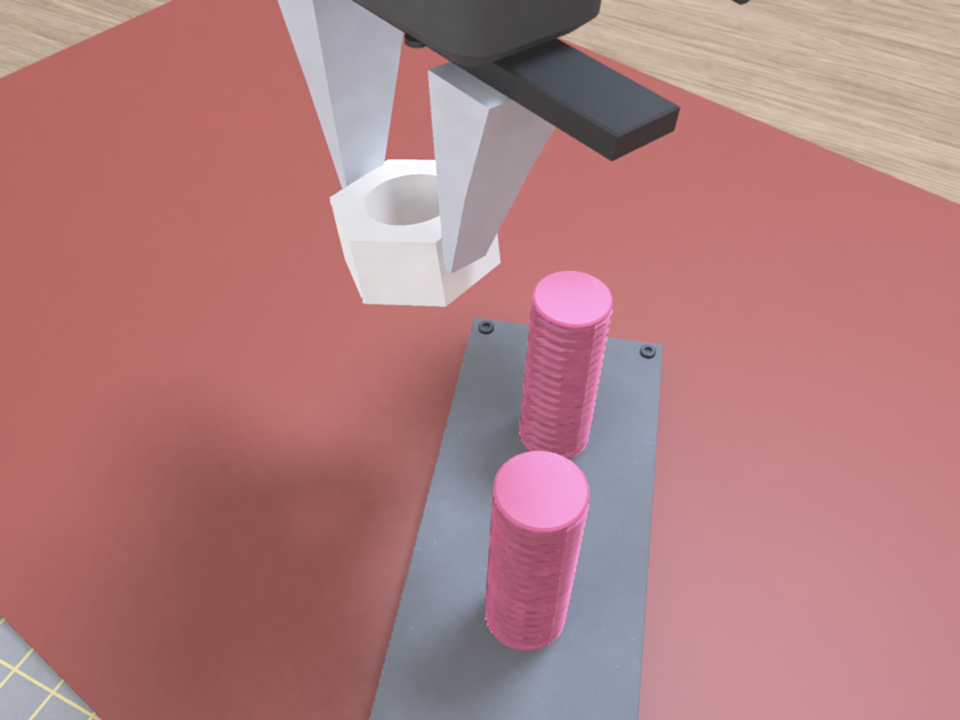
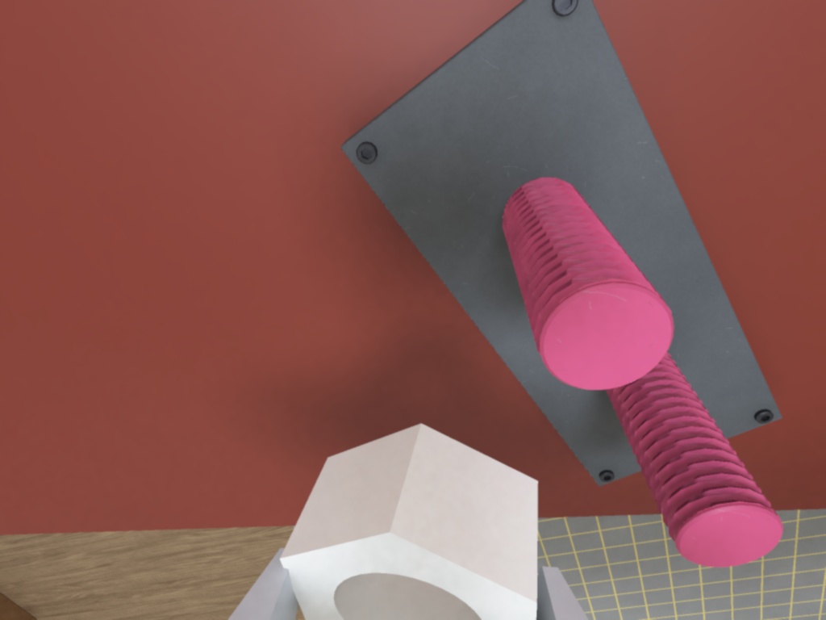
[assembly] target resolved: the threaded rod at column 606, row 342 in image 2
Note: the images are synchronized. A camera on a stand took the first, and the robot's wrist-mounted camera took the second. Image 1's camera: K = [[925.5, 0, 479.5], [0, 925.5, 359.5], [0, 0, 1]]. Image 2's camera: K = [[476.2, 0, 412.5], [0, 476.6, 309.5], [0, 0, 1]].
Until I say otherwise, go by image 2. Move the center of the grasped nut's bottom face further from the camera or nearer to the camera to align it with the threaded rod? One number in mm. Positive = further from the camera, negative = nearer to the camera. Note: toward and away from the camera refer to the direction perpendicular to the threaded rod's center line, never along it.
-23
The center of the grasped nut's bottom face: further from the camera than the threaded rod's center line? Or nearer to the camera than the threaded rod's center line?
further
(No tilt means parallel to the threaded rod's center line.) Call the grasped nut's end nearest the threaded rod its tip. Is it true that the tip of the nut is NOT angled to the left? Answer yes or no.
yes
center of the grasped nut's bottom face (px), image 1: (421, 261)
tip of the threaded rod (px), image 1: (572, 296)
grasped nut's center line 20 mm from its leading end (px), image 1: (410, 199)
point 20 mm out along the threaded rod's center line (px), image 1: (580, 243)
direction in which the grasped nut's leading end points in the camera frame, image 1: [0.10, 0.74, 0.67]
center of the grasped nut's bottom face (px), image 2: (432, 506)
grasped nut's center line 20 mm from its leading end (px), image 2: (408, 616)
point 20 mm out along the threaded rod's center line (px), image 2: (647, 423)
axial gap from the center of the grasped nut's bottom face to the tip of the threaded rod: 12 mm
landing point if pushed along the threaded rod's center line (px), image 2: (433, 457)
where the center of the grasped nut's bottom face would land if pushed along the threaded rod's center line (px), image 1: (422, 293)
